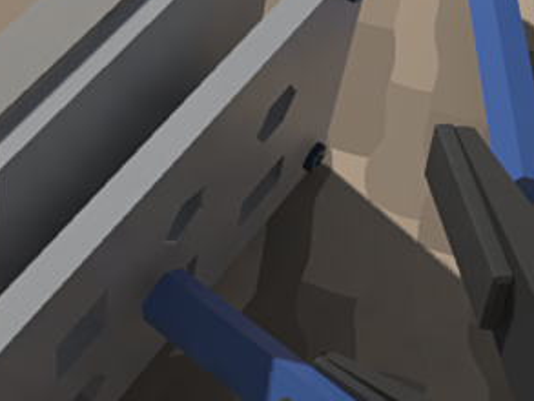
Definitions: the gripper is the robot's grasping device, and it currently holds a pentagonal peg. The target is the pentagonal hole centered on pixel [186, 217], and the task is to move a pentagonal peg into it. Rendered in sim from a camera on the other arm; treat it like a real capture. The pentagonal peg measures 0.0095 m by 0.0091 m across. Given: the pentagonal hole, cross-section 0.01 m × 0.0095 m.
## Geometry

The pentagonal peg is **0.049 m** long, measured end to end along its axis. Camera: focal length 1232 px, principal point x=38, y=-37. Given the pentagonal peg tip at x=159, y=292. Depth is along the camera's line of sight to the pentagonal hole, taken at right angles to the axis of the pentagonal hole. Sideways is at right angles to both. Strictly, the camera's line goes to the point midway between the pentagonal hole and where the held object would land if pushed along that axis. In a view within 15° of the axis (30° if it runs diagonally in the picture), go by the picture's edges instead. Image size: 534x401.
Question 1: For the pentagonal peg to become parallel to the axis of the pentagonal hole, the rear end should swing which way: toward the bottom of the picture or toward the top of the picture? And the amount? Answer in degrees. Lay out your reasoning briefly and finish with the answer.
Tip at x=159, y=292
20 mm back along its center line: x=271, y=380
If it were straight, that would be at x=274, y=376
The difference has a component of 5.1 px toward the bottom of the picture
At about 7.27 px/mm, that's 5.1 / 7.27 = 0.7 mm
Its rear end leans asin(0.7 / 20) = 2° that way, so its tip points toward the top of the picture
Final answer: up, 2 degrees
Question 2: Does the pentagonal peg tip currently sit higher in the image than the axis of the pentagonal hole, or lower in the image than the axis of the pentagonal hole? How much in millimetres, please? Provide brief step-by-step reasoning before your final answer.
Tip at x=159, y=292, pentagonal hole at x=186, y=217
Gap along the axis ≈ 2.3 mm
Pushed straight in, it lands at x=147, y=283
Its miss has a component of 76.2 px toward the bottom of the picture
Scale that way ≈ 6.83 px/mm
Offset = 76.2 / 6.83 = 11.2 mm
Final answer: lower, 11.2 mm
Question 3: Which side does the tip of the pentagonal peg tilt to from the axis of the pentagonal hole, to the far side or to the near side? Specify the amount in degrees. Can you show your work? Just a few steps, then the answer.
Tip at x=159, y=292
20 mm back along its center line: x=271, y=380
If it were straight, that would be at x=274, y=376
The difference has a component of 0.4 px to the near side
At about 1.08 px/mm, that's 0.4 / 1.08 = 0.4 mm
Its rear end leans asin(0.4 / 20) = 1° that way, so its tip points to the far side
Final answer: far side, 1 degree
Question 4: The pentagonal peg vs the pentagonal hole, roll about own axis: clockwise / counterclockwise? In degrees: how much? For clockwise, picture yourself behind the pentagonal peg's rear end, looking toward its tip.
clockwise, 26 degrees
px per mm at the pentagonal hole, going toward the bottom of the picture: 6.8
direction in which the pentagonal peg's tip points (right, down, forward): [-0.73, -0.49, 0.47]
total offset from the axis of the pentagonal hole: 11.4 mm
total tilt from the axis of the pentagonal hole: 2 degrees
